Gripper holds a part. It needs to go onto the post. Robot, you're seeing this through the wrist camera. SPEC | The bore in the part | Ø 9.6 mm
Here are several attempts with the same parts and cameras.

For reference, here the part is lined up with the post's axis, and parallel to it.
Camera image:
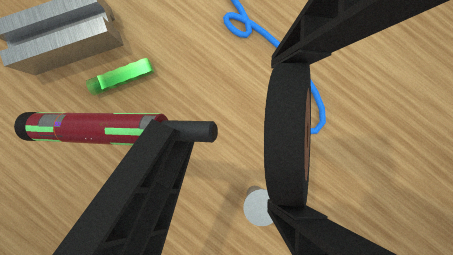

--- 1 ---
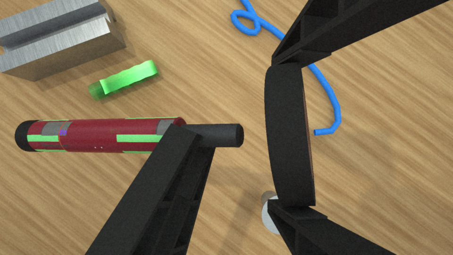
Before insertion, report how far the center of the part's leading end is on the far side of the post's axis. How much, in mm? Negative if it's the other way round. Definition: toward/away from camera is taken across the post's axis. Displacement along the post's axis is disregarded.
+8.2

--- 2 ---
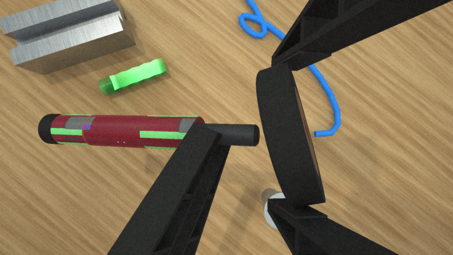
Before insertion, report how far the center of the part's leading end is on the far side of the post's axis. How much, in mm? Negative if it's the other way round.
-2.4

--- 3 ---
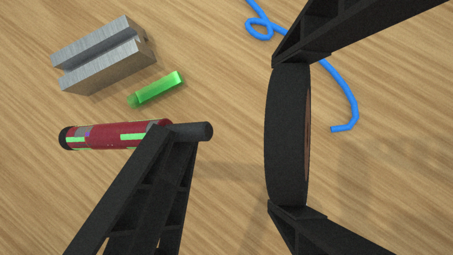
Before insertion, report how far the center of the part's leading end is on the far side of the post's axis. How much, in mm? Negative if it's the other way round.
0.0

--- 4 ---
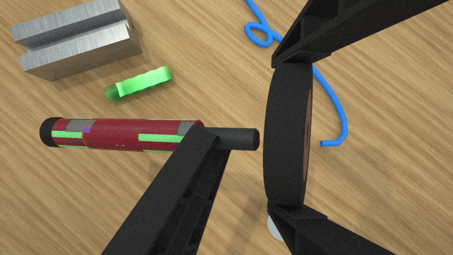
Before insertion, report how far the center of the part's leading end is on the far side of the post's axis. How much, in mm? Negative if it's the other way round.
+0.6

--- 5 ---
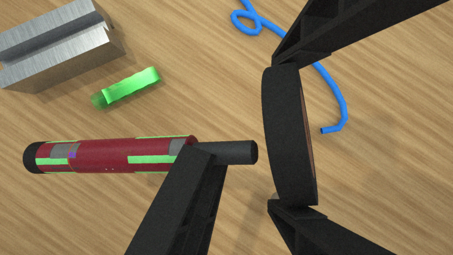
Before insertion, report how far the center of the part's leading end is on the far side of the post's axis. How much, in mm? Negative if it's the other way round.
+8.5

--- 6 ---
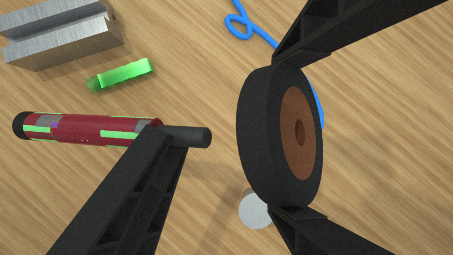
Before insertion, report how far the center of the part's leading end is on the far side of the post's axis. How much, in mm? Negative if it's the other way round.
+0.5

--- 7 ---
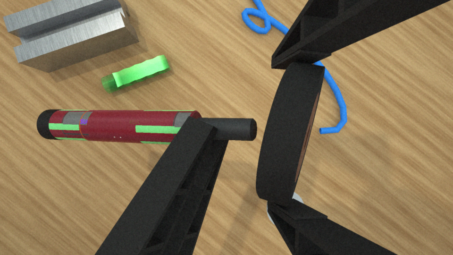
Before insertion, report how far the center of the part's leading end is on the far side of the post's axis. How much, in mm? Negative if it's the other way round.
+1.4
